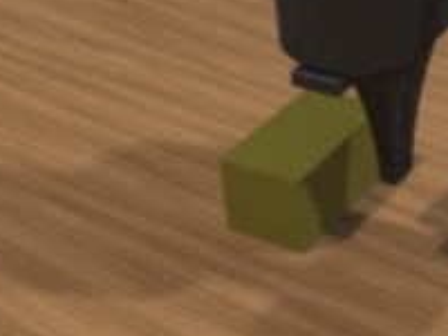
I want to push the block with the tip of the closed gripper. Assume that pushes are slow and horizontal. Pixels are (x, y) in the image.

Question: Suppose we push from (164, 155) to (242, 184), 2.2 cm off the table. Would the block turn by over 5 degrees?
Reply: Yes
